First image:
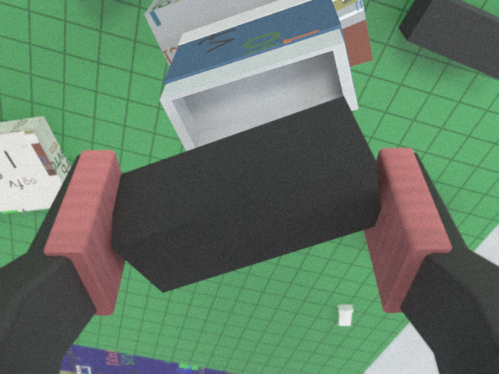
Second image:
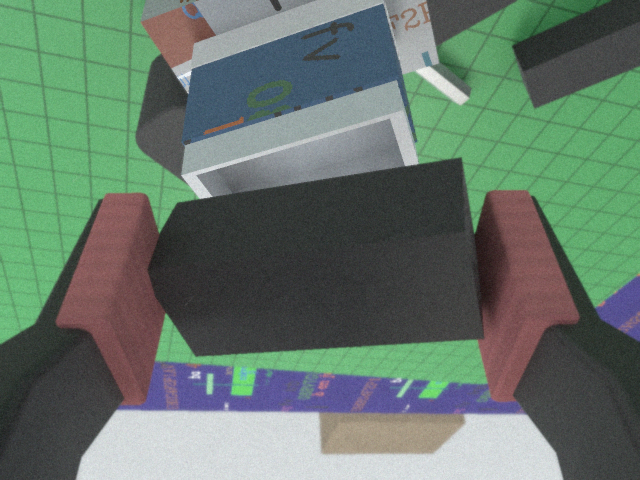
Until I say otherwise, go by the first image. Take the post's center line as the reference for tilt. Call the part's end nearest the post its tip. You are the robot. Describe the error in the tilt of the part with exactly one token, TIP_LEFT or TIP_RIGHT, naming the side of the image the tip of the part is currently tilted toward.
TIP_LEFT
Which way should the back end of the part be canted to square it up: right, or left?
It should be canted left.
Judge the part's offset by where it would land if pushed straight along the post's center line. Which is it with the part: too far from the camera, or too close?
Too far from the camera, 5.5 mm.
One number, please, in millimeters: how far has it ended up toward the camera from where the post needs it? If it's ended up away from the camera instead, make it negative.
-5.5 mm
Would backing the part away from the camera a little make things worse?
Yes
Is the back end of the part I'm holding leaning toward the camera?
No.
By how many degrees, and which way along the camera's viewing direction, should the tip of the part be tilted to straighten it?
10.9° away from the camera
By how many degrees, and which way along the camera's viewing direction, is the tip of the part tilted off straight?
10.9° toward the camera
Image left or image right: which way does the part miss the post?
Image left
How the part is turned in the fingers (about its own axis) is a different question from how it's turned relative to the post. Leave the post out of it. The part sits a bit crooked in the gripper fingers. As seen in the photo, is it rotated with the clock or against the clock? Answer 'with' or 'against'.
against
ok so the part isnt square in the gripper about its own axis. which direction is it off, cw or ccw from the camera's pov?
ccw
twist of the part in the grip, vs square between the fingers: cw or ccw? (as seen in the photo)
ccw
